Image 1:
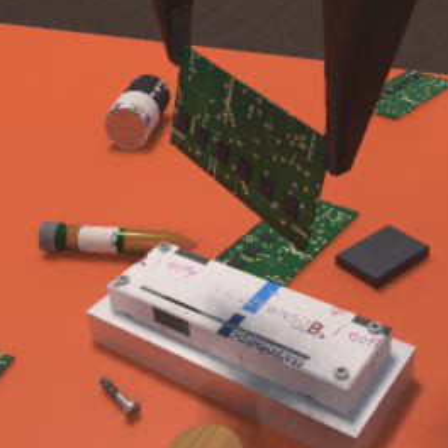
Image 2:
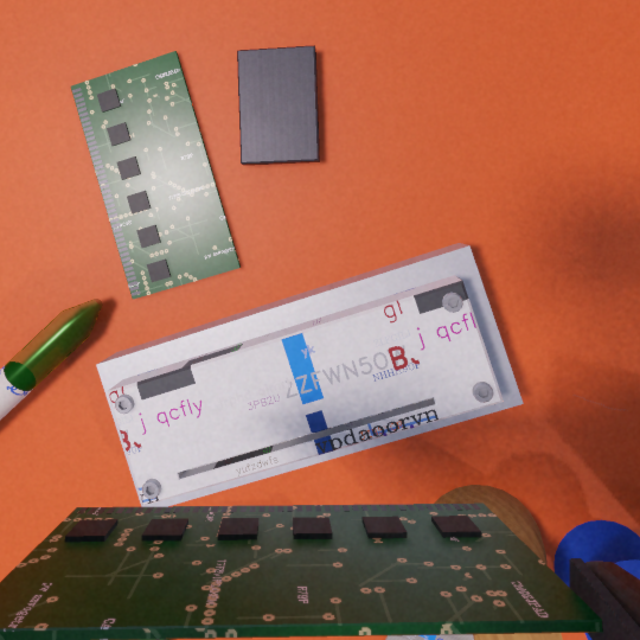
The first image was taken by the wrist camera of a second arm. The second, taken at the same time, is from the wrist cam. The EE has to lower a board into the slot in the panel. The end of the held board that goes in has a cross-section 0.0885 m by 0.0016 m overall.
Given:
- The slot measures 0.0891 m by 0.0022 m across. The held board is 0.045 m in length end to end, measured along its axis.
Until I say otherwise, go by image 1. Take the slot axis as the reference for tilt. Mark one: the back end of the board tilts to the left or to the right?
right

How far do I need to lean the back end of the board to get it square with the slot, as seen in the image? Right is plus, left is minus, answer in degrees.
-12°

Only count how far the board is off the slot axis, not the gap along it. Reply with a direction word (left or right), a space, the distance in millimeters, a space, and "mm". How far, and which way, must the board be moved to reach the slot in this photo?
left 9 mm

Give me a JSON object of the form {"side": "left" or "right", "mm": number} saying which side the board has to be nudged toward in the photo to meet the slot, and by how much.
{"side": "left", "mm": 9}

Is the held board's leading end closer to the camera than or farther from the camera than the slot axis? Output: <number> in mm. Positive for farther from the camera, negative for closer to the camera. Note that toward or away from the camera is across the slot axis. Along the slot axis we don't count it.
6

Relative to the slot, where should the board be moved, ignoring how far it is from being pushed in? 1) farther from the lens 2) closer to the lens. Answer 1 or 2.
2

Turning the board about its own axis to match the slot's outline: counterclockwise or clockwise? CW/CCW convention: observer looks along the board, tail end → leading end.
counterclockwise

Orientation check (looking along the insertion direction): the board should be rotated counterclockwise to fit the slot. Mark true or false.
True
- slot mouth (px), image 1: [219, 320]
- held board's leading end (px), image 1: [231, 192]
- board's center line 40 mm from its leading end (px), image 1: [248, 101]
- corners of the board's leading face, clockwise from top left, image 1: [172, 145], [175, 144], [302, 249], [298, 250]
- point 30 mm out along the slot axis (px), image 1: [214, 264]
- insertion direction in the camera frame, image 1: [0.03, 0.86, 0.51]
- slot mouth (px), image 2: [303, 439]
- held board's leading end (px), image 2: [282, 508]
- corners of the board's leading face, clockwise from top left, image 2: [87, 506], [473, 503], [473, 510], [86, 514]
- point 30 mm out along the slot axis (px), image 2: [294, 485]
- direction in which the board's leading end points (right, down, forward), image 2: [-0.02, 0.17, 0.99]
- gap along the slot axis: 61 mm
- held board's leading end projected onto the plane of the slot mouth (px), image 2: [304, 407]
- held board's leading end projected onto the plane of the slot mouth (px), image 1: [239, 309]

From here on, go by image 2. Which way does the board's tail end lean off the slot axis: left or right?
right
